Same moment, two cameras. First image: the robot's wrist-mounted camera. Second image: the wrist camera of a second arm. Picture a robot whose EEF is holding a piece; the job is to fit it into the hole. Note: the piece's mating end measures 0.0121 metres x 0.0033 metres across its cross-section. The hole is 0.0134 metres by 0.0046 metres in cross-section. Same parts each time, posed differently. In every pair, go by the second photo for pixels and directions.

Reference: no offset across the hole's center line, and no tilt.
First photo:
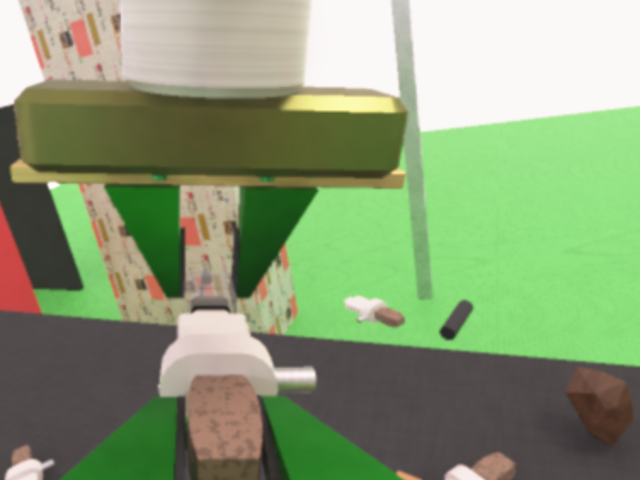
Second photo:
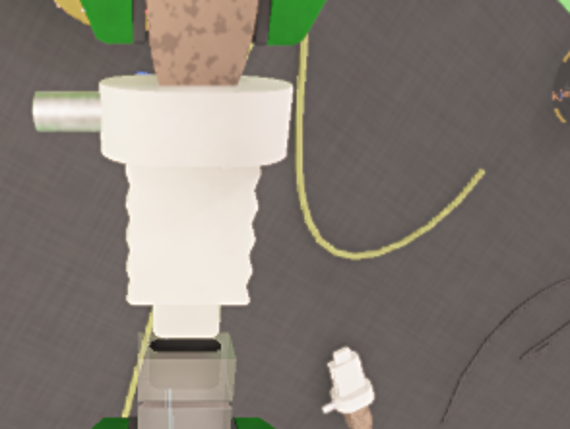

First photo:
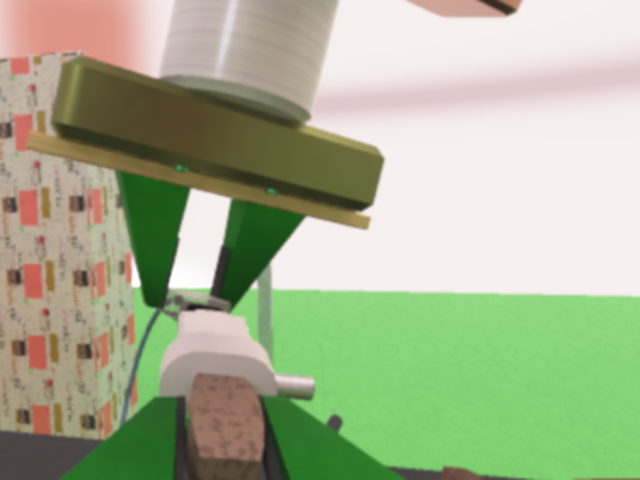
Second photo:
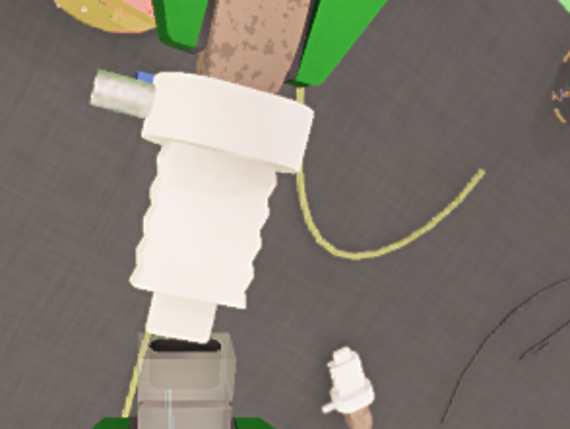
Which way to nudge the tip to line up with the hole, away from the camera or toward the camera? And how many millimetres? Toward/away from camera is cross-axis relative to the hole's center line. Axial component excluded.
Toward, 0.3 mm

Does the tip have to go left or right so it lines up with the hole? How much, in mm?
Right, 1.7 mm

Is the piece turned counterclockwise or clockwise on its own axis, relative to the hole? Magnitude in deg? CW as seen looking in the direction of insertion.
Counterclockwise, 6°

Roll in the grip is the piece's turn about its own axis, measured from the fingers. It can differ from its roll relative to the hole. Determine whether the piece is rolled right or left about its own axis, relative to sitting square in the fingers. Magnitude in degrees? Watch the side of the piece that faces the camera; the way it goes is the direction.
Left, 6°

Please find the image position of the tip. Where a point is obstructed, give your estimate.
(176, 336)

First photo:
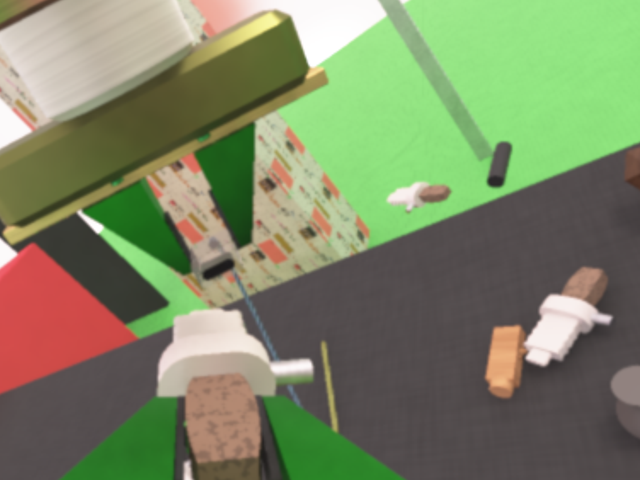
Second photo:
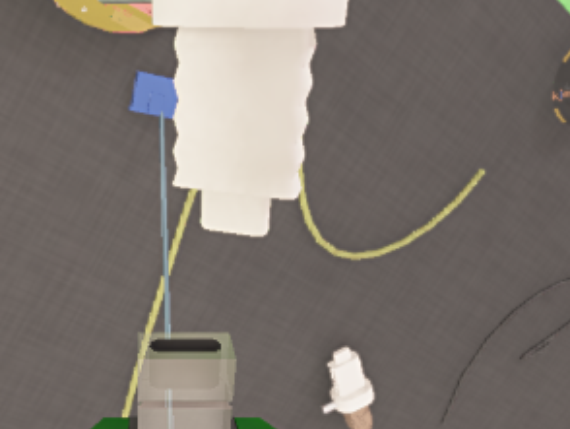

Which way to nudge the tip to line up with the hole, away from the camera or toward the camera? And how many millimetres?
Toward, 5.7 mm

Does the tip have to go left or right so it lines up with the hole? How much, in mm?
Left, 7.6 mm

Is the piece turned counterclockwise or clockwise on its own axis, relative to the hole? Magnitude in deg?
Clockwise, 23°

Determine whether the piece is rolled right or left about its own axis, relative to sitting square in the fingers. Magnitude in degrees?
Right, 5°

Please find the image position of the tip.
(233, 229)

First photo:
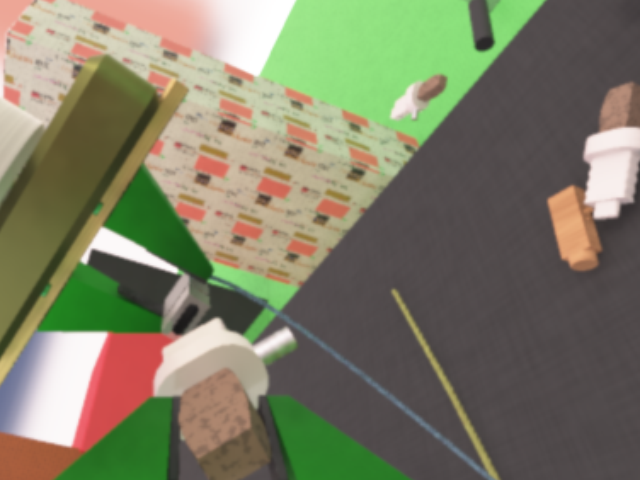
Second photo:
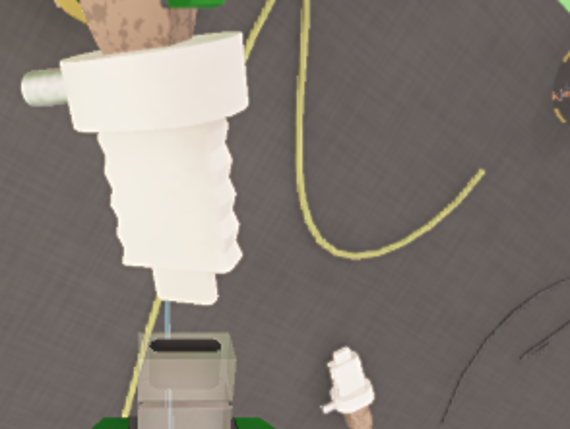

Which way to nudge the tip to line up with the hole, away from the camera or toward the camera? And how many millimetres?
Toward, 3.4 mm

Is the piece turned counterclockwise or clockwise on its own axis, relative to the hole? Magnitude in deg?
Clockwise, 28°

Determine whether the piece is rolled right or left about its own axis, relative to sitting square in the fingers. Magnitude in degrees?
Right, 29°

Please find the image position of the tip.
(187, 297)

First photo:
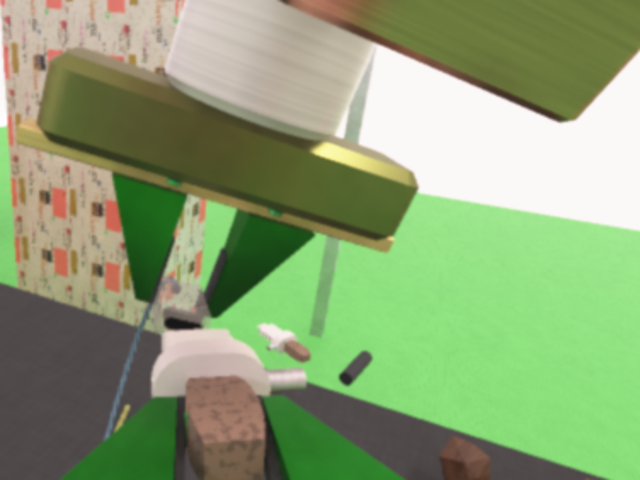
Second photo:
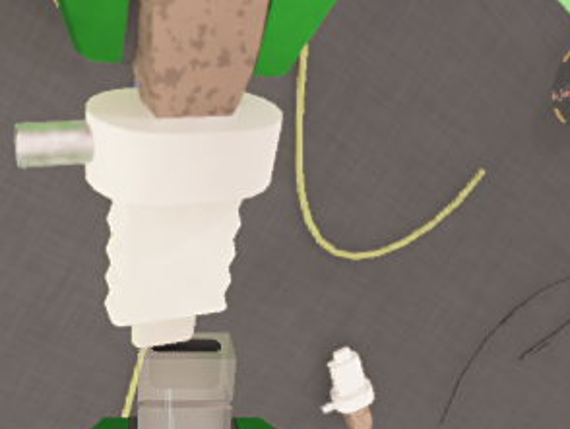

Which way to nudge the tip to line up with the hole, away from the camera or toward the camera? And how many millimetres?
Toward, 1.5 mm

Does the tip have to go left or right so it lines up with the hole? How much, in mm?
Right, 4.4 mm

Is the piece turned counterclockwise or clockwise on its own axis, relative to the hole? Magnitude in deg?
Counterclockwise, 17°

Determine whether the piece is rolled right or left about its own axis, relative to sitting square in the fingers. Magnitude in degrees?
Right, 1°

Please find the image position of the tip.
(162, 338)
